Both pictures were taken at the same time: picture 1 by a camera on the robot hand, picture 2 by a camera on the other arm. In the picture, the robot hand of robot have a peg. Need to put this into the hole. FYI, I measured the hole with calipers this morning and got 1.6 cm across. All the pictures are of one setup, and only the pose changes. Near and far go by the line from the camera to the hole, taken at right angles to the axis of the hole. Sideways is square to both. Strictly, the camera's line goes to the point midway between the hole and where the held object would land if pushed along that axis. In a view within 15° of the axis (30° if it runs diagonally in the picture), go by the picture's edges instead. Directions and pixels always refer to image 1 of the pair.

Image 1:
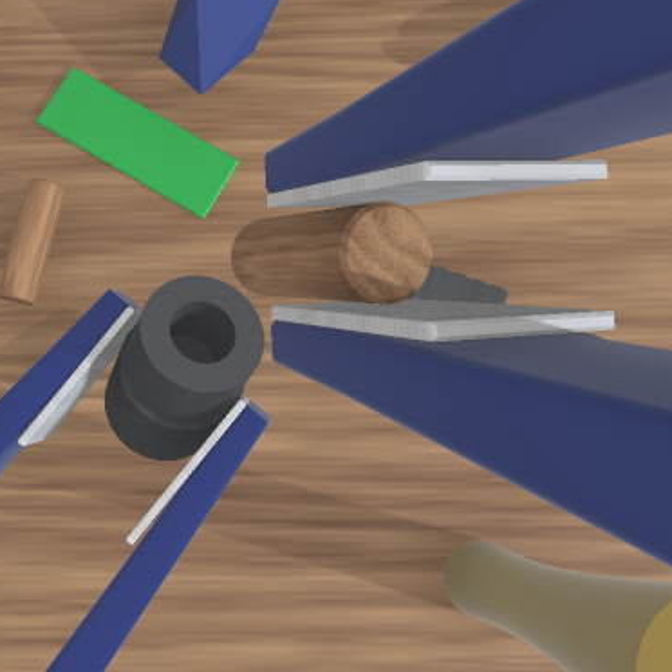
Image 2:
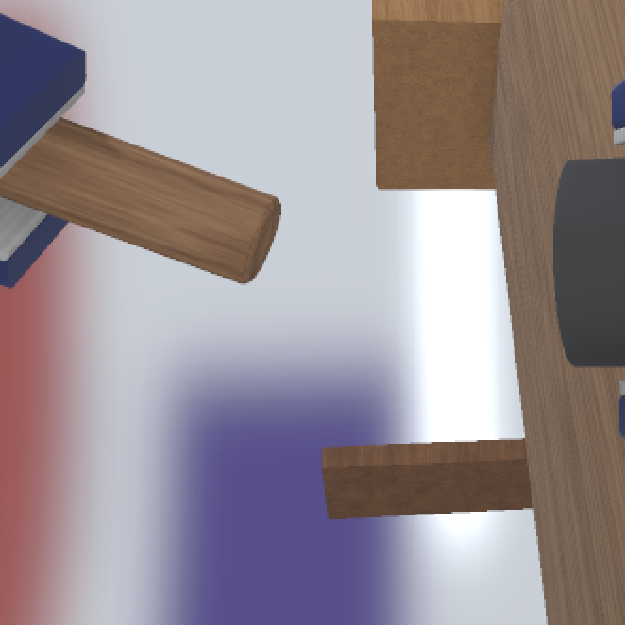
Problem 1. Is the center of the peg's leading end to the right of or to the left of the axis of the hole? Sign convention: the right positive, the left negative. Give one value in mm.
3.4
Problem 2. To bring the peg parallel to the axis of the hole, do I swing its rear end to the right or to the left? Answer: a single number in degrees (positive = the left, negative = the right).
18

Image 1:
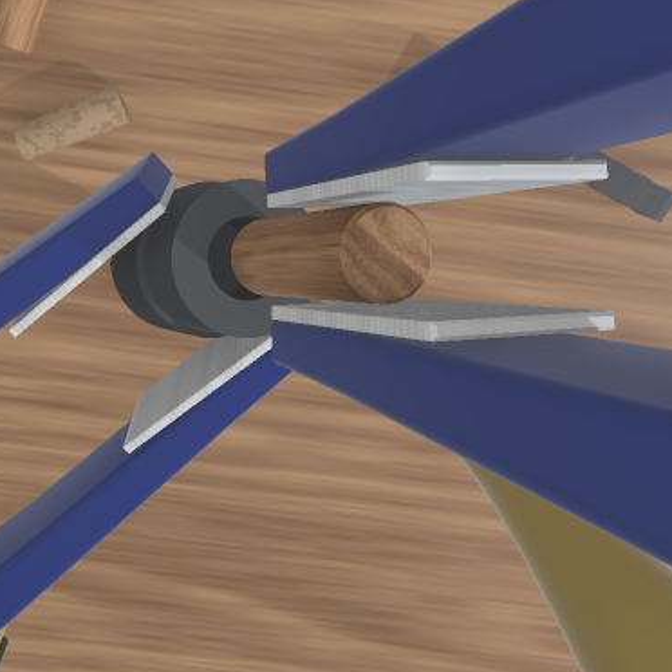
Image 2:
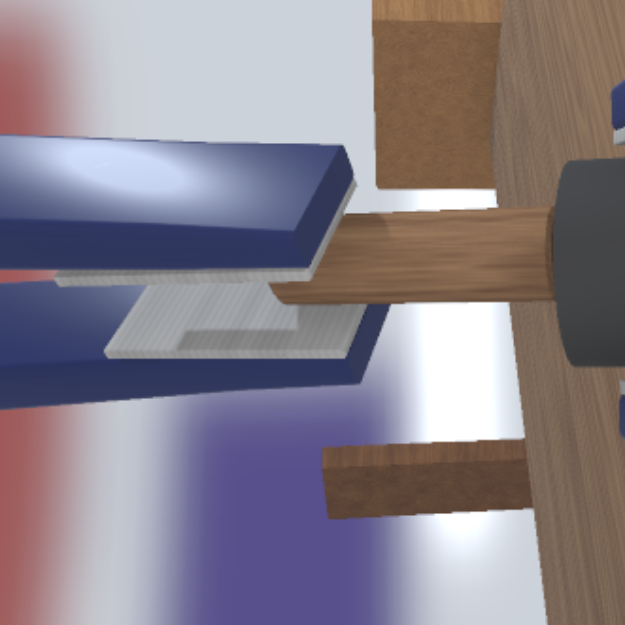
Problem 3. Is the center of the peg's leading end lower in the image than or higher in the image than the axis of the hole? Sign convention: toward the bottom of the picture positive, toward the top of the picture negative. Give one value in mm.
-0.1
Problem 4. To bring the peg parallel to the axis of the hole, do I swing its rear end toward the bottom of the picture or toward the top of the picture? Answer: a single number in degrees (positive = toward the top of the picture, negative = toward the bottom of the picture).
0

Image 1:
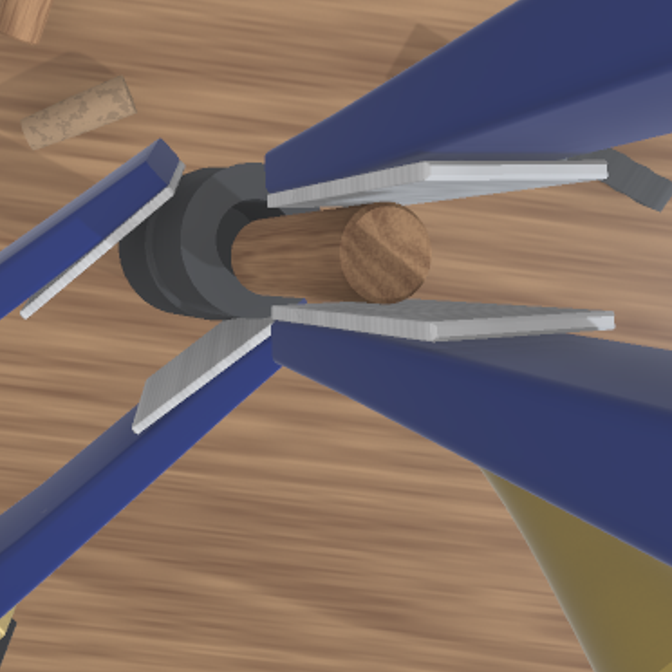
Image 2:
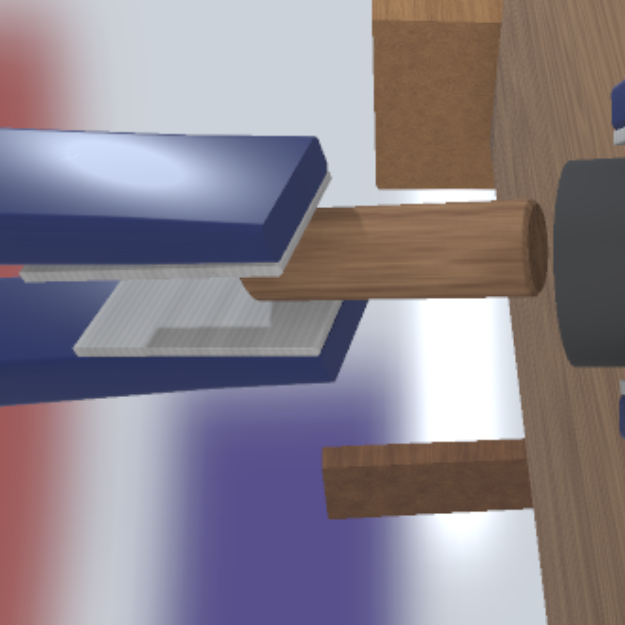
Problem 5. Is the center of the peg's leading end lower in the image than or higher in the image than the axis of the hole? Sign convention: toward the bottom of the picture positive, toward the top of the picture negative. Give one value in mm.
3.2
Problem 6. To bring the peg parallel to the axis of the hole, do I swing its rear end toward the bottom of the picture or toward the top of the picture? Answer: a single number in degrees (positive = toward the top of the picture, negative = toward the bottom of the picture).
0
